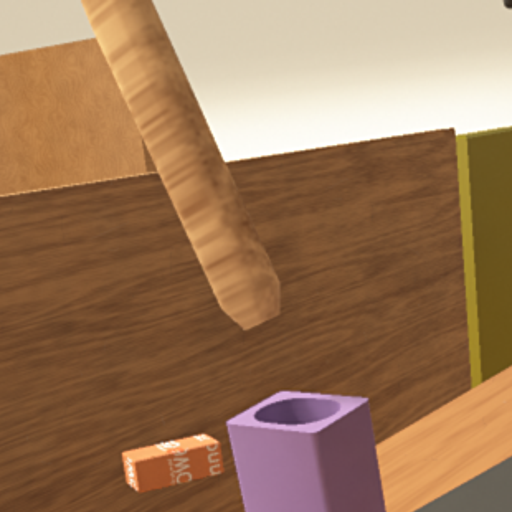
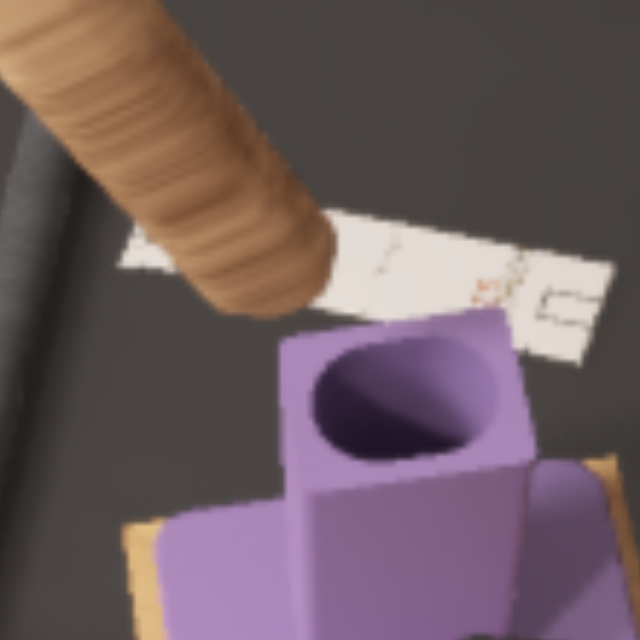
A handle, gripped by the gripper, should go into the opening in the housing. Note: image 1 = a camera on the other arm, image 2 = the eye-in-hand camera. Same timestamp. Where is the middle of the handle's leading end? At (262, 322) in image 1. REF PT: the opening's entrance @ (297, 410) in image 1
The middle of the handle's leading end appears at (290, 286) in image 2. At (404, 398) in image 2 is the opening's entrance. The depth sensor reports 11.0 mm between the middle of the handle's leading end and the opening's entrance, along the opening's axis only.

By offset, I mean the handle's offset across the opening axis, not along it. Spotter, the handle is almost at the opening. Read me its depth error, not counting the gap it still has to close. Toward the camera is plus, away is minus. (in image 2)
-3.1 mm
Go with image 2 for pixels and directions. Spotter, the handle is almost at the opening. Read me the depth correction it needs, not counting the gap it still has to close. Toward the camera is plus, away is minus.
+3.1 mm
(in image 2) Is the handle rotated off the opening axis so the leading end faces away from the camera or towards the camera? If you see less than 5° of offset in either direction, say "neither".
neither
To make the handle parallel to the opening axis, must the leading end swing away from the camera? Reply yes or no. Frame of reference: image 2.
No
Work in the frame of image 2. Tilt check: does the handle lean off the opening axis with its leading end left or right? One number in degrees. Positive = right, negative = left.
+19
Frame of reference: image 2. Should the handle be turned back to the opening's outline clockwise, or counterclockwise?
clockwise
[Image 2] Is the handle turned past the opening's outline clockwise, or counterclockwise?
counterclockwise
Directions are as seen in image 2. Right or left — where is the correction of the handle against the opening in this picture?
Right
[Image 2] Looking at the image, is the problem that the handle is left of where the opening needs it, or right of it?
It's left of it.
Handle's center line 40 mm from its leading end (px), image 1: (137, 48)
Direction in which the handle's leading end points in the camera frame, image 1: [0.41, 0.90, 0.14]
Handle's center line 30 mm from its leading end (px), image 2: (107, 71)
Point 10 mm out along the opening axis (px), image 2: (407, 330)
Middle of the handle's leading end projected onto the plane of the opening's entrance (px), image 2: (293, 362)
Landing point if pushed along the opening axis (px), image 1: (277, 396)
